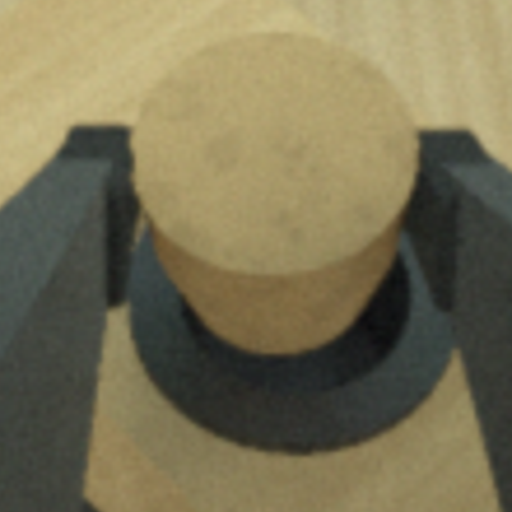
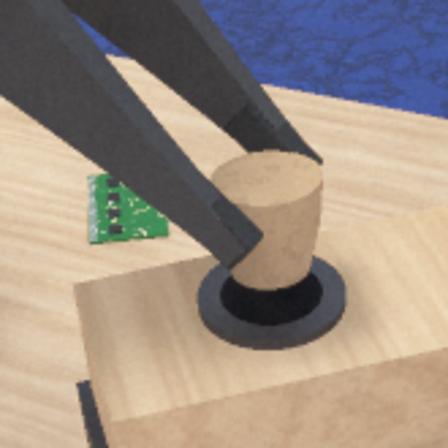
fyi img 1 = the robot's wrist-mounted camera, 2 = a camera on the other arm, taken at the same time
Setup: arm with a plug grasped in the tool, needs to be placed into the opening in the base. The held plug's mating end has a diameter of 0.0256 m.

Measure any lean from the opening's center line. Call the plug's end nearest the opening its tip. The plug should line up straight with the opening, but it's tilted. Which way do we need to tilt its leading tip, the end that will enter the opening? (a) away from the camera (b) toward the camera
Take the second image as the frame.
a
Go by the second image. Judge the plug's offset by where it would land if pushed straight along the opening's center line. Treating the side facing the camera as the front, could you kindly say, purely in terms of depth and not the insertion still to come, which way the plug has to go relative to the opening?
Toward the front
